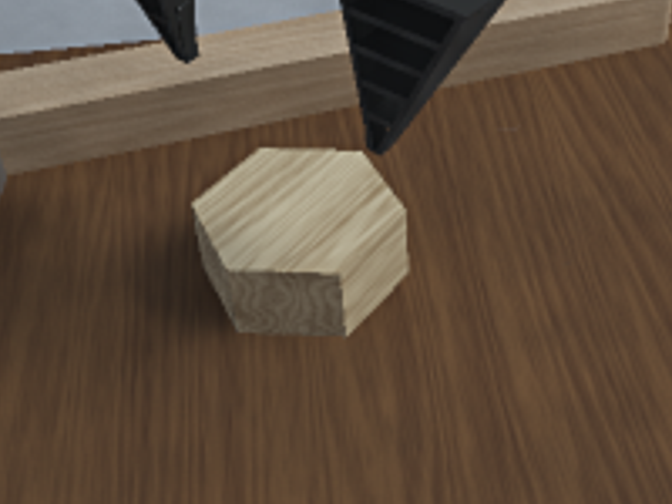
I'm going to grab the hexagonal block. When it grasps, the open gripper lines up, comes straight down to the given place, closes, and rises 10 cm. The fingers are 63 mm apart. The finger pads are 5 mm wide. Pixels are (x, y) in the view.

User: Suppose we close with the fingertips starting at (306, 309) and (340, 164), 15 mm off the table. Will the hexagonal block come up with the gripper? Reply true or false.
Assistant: true
